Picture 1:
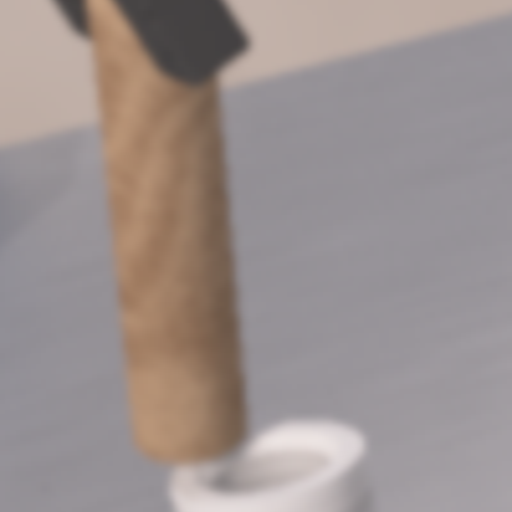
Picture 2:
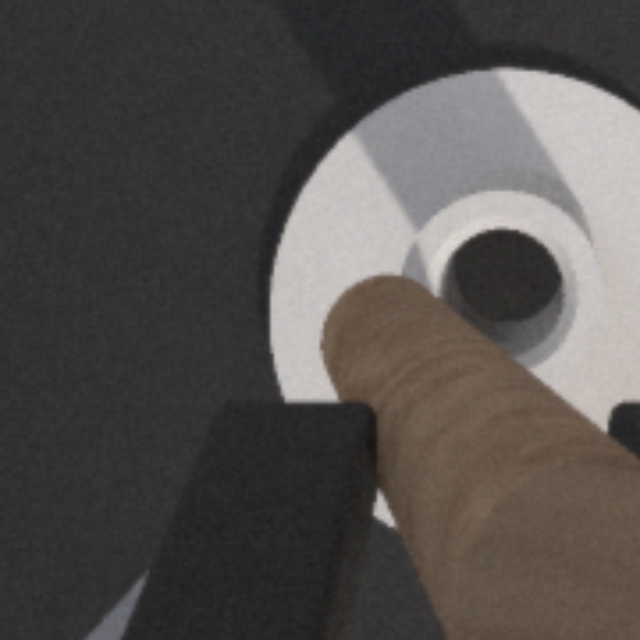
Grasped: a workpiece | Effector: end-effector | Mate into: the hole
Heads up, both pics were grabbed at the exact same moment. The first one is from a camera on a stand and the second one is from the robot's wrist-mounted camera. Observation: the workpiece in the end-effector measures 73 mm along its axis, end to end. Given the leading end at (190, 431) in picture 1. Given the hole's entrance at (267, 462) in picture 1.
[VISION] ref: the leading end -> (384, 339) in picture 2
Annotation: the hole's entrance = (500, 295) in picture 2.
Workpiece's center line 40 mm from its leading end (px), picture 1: (158, 92)
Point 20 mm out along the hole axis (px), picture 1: (231, 278)
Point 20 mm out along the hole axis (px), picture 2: (491, 330)
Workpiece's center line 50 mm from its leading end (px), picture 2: (487, 471)
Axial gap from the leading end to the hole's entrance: 2 mm
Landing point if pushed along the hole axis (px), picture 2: (387, 336)
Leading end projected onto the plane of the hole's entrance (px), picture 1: (193, 445)

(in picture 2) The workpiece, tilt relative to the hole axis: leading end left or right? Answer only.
Left

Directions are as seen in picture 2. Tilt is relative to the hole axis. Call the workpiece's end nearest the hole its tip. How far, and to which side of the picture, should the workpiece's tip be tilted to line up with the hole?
14° to the right

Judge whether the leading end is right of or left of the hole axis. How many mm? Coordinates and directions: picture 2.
Left, 11 mm

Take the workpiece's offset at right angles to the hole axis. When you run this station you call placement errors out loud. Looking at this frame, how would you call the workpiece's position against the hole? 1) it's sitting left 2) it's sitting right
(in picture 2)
1

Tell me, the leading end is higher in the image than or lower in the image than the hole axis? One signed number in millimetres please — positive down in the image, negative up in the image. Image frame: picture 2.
4

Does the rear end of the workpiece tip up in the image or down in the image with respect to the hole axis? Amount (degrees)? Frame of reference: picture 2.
Up, 1 deg

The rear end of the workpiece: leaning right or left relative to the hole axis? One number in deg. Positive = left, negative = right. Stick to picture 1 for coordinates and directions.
-5
